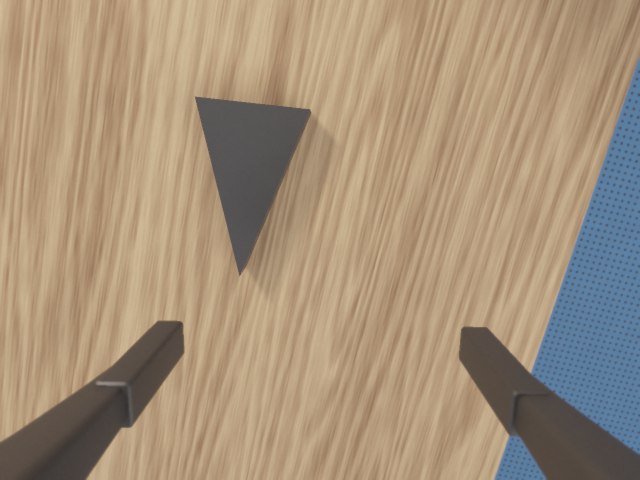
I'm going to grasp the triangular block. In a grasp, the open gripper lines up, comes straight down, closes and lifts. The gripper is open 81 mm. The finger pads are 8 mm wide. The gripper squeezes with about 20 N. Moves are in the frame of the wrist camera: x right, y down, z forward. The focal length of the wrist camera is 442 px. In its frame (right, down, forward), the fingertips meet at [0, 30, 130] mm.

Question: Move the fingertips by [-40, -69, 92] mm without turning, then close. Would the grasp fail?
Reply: No

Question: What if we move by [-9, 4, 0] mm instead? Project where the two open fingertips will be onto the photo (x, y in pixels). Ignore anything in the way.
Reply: [152, 350] and [427, 356]

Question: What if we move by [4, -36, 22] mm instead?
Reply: [215, 219] and [451, 224]
